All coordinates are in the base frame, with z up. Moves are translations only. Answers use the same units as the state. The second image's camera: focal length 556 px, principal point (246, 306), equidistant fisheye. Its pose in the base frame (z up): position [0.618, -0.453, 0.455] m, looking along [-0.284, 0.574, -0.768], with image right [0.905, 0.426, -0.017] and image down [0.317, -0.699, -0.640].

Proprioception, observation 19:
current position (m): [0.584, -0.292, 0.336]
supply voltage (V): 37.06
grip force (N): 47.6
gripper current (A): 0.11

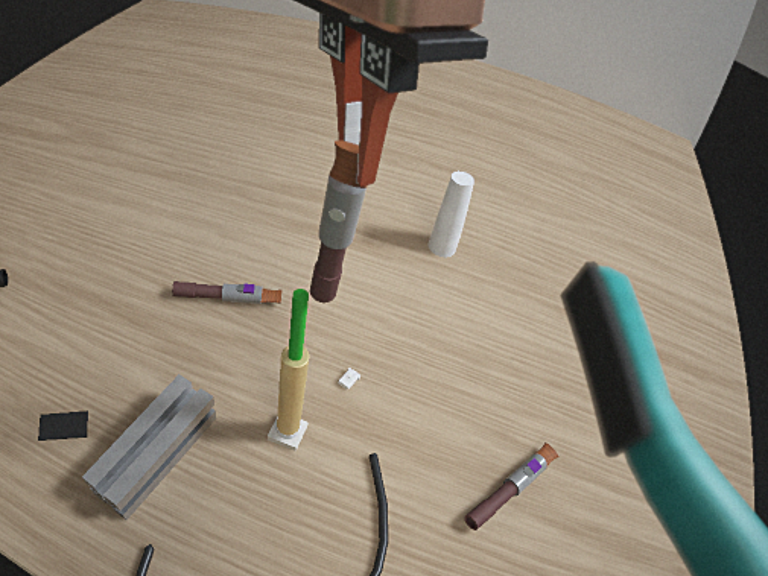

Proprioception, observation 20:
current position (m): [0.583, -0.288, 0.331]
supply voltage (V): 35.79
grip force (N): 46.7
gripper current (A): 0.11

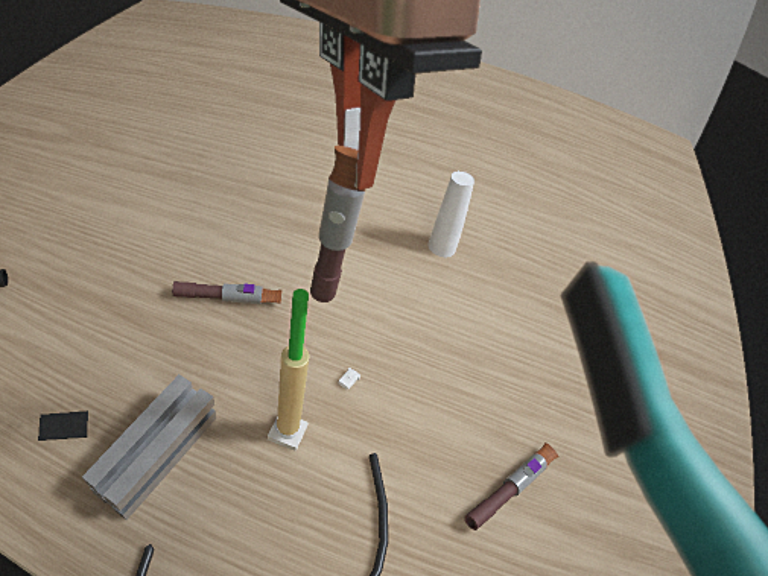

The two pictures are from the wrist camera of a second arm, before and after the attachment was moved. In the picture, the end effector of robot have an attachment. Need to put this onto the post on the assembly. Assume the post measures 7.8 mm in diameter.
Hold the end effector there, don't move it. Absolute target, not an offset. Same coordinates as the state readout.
[0.583, -0.288, 0.331]

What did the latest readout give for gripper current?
0.11 A

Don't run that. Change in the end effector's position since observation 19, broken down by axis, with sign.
[-0.001, 0.004, -0.005]

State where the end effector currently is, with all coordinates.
[0.583, -0.288, 0.331]
